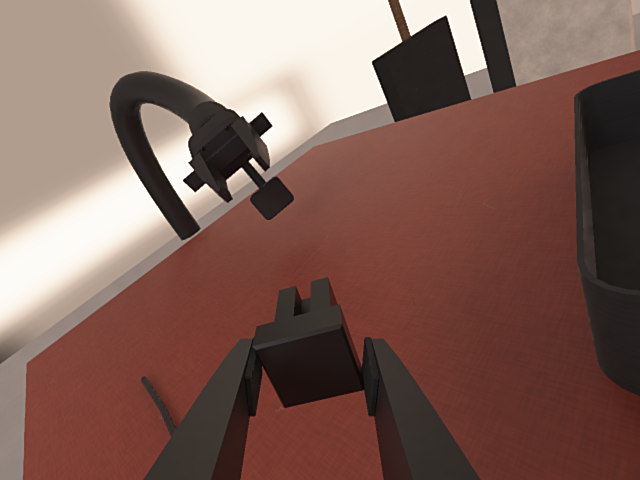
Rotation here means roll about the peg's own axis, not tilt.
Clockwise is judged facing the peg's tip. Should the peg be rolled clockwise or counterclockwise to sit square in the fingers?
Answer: counterclockwise
